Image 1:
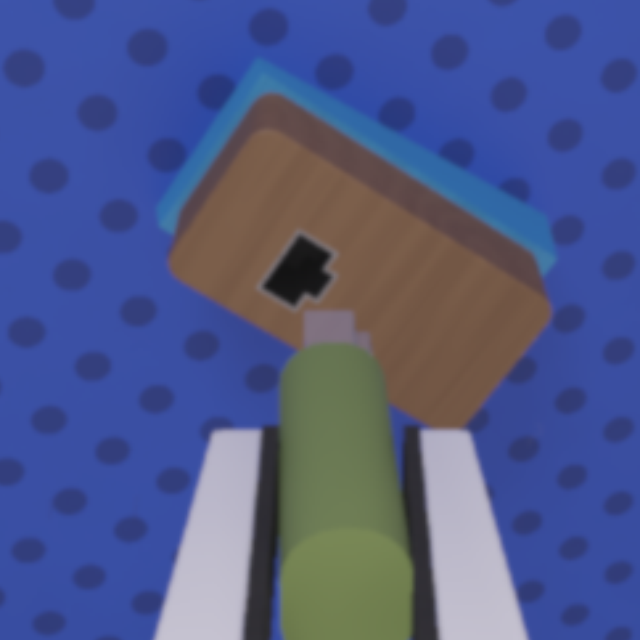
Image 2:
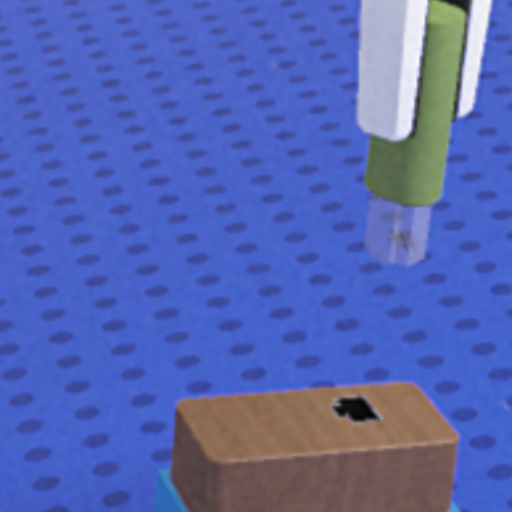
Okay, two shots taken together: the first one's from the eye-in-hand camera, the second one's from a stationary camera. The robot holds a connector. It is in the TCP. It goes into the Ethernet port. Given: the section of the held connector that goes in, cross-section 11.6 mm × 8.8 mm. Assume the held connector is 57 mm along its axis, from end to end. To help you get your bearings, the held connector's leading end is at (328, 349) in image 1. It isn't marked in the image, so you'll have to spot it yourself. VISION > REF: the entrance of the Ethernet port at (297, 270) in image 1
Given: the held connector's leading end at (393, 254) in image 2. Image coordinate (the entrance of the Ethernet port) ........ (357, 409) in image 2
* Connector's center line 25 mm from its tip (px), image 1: (335, 441)
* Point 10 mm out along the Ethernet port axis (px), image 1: (295, 298)
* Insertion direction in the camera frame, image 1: [-0.01, -0.39, 0.92]
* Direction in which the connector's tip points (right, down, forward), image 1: [-0.04, -0.35, 0.94]
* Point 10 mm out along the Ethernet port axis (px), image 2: (362, 369)
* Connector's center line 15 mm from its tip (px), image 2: (402, 191)
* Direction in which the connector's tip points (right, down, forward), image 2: [-0.14, 0.91, 0.39]
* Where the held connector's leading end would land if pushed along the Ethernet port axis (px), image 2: (375, 429)
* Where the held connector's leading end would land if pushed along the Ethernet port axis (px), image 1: (328, 222)
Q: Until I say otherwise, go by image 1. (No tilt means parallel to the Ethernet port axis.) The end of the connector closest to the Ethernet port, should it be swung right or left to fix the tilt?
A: It should be swung right.
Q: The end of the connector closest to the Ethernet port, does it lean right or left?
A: It leans left.
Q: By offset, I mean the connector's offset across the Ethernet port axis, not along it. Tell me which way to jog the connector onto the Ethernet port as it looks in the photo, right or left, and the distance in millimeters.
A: Left, 5 millimeters
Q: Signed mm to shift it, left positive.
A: 5 mm
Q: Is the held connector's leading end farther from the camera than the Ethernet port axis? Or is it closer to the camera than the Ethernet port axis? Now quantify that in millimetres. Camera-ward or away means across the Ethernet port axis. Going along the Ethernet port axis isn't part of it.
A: 9 mm closer
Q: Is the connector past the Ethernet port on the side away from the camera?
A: No
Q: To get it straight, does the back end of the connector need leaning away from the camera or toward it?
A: Away from the camera
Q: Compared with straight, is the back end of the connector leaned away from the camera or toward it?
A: Toward the camera
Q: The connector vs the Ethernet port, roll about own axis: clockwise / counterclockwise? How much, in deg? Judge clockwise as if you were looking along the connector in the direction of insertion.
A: 34° counterclockwise
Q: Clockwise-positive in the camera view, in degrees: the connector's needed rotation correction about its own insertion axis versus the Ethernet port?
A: 34°
